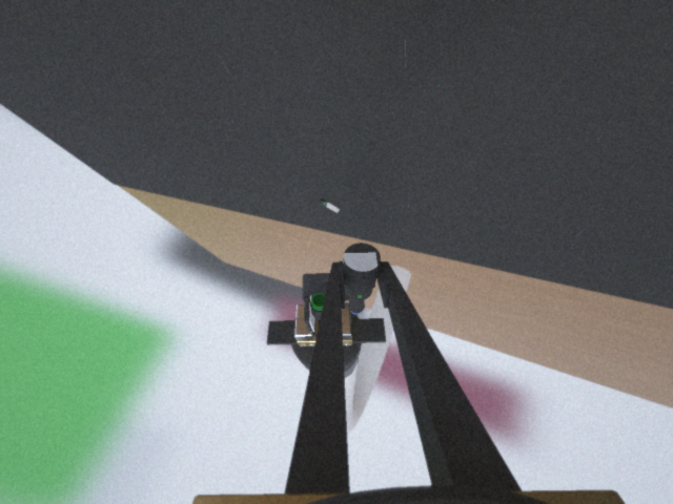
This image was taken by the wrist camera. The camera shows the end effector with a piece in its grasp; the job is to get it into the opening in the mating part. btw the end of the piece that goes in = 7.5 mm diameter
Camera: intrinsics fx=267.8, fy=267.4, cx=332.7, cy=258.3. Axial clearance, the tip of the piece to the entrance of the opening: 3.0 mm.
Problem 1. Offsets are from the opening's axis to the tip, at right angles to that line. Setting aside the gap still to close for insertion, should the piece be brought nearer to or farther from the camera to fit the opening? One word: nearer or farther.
farther

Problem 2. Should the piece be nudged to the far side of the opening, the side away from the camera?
Yes

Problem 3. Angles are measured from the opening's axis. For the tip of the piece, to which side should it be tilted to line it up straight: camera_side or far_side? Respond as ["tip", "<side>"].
["tip", "far_side"]

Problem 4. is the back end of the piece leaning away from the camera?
yes

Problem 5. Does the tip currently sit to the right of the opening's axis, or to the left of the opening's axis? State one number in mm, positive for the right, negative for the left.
+25.9

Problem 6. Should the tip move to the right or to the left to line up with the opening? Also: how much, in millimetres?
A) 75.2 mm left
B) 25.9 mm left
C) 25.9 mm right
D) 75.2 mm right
B

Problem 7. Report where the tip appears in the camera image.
[355, 310]

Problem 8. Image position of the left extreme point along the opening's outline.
[313, 299]

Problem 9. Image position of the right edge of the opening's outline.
[325, 299]

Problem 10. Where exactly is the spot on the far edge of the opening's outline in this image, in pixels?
[319, 294]

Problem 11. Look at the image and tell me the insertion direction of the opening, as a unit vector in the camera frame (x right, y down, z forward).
[0.01, 0.51, 0.86]

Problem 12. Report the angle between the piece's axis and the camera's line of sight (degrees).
28°

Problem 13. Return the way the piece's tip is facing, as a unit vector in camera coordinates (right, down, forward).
[0.01, 0.62, 0.78]

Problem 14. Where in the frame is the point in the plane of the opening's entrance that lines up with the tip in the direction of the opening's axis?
[355, 311]

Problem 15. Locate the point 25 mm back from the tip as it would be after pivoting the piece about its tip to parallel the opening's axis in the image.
[358, 295]

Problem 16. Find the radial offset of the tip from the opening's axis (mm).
27.3 mm
